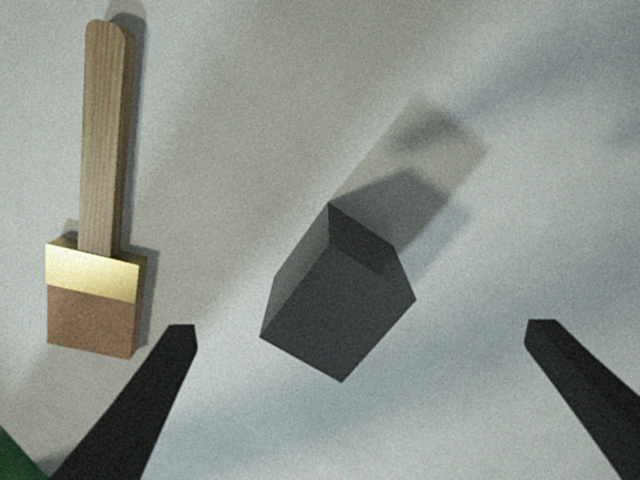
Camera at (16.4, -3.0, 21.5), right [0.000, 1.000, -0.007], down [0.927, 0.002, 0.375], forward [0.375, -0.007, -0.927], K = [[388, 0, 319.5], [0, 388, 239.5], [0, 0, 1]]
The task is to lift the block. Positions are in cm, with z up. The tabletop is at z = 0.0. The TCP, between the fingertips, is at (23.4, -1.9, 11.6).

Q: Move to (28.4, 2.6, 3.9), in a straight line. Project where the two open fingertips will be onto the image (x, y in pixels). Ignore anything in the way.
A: (334, 327) and (522, 324)

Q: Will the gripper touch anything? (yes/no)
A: yes

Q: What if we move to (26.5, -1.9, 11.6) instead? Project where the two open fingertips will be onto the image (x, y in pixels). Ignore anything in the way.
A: (207, 411) and (507, 408)

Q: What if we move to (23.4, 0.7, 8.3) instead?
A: (289, 283) and (551, 279)
